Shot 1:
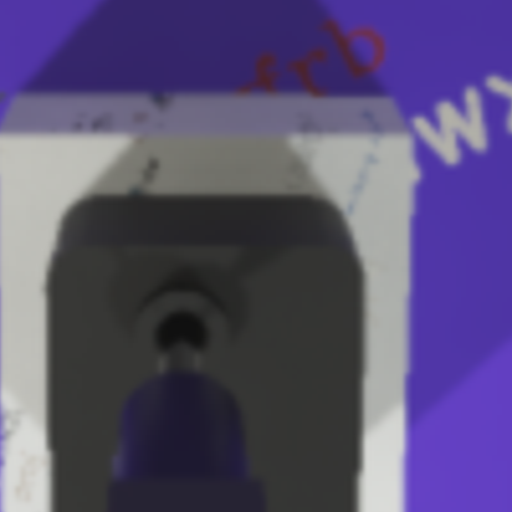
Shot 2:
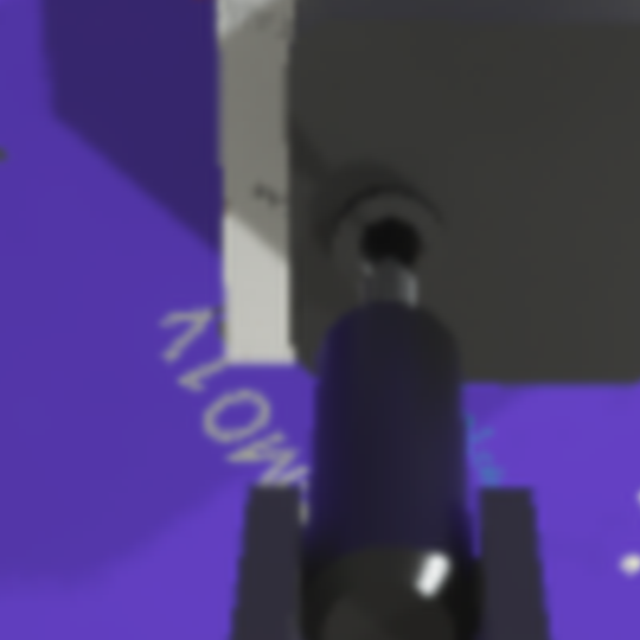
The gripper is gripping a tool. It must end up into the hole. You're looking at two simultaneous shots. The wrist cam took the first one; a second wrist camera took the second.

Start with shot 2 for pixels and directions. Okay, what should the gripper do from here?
It's lined up and straight, so slide it straight in.
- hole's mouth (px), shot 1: (181, 335)
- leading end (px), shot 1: (181, 342)
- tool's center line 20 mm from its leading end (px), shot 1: (181, 403)
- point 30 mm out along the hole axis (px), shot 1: (181, 428)
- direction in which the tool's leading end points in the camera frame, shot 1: [0.00, -0.21, 0.98]
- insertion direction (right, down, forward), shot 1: [0.00, -0.21, 0.98]
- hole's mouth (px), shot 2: (389, 248)
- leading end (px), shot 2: (389, 258)
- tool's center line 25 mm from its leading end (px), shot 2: (389, 356)
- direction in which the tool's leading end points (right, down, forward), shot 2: [0.01, -0.52, 0.86]
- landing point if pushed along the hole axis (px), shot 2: (389, 248)
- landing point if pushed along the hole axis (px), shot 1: (181, 335)
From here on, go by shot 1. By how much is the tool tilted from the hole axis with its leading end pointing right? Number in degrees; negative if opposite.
0
